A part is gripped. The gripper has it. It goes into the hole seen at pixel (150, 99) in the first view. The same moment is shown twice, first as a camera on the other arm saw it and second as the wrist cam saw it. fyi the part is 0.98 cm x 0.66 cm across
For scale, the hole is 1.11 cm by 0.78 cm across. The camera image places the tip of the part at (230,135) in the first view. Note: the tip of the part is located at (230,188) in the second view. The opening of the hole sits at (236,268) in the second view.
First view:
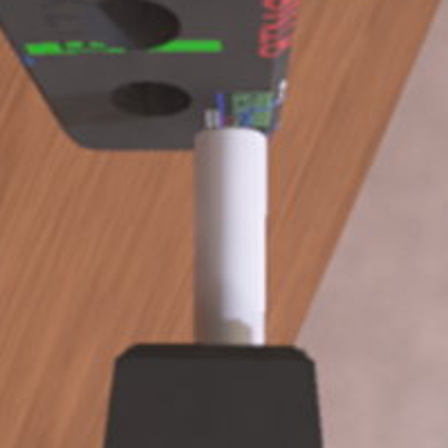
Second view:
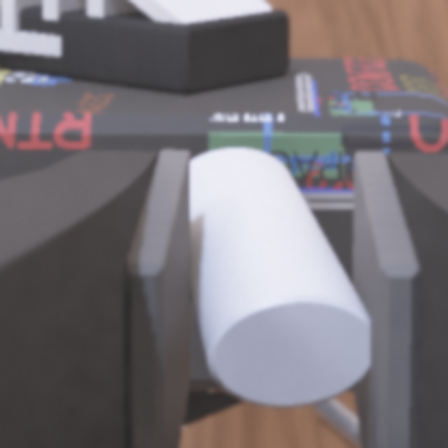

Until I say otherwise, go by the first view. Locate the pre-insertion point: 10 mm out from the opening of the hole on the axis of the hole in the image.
(147,200)

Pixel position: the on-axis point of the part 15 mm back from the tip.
(228,293)

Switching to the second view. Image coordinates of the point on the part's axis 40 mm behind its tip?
(286,331)

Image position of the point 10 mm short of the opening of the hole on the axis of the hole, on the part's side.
(233,301)

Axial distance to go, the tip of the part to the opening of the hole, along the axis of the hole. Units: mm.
4 mm

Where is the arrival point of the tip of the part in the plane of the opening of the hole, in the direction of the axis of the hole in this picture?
(231,178)

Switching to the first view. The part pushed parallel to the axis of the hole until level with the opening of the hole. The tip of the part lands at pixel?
(230,98)

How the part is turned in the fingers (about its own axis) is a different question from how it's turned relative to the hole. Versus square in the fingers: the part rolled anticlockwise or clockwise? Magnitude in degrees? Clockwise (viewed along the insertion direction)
Anticlockwise, 5.1°

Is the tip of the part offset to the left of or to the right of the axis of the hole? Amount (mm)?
Right, 8 mm

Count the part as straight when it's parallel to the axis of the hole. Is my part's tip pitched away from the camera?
No.

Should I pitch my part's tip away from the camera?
Yes.

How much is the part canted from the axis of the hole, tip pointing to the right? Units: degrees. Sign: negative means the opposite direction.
-0.5

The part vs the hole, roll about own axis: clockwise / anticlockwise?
Anticlockwise

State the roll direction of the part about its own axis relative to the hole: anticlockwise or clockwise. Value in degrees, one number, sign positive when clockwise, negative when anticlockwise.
-5.1

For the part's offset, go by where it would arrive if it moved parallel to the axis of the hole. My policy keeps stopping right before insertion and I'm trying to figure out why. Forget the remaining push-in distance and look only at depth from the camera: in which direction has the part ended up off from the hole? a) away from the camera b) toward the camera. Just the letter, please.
b

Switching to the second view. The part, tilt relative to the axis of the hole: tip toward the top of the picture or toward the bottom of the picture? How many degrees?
Down, 0.2°

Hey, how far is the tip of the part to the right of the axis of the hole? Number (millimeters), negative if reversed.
0
